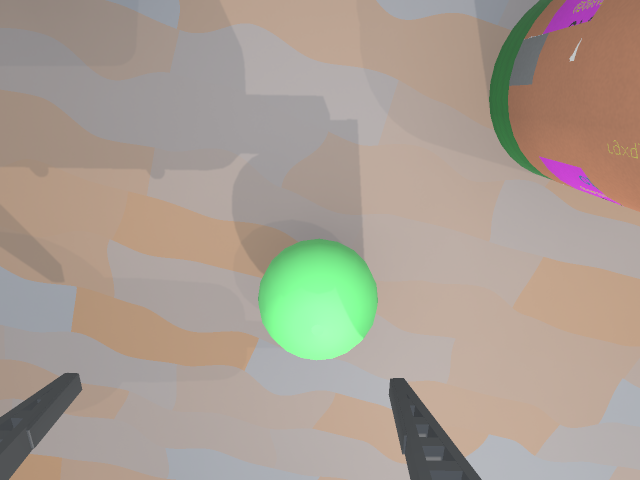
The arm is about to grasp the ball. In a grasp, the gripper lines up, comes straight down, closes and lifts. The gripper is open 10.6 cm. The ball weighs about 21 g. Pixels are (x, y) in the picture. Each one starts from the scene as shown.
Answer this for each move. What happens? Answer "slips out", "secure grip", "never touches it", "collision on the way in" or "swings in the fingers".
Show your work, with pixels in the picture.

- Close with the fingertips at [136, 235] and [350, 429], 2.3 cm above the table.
Way in: clear.
Between the pads: nothing. They close 0.4 cm to the side of it.
Answer: never touches it

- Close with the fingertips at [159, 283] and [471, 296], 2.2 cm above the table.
Way in: clear.
The fingers overlap it by 1.9 cm from their tips.
Width at the pads: 4.0 cm
Once gripped, the pads press on it about 10° from head-on.
Weight: about 21 g
Center of mass: [318, 298], 0.4 cm horizontally from the middle of where it's gripped
The pads can hold that.
Answer: secure grip

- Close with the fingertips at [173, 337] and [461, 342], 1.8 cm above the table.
Way in: clear.
The fingers overlap it by 1.6 cm from their tips.
They meet a corner or a slope.
That's too steep for friction to hold.
Answer: slips out

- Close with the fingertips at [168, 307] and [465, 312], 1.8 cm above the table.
Way in: clear.
The fingers overlap it by 2.3 cm from their tips.
Width at the pads: 3.9 cm
Once gripped, the pads press on it about 10° from head-on.
Weight: about 21 g
Center of mass: [318, 298], 0.6 cm horizontally from the middle of where it's gripped
The pads can hold that.
Answer: secure grip

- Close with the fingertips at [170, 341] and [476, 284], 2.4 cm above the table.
Way in: clear.
The fingers overlap it by 1.6 cm from their tips.
Width at the pads: 3.8 cm
Once gripped, the pads press on it about 10° from head-on.
Weight: about 21 g
Center of mass: [318, 298], 0.4 cm horizontally from the middle of where it's gripped
The pads can hold that.
Answer: secure grip
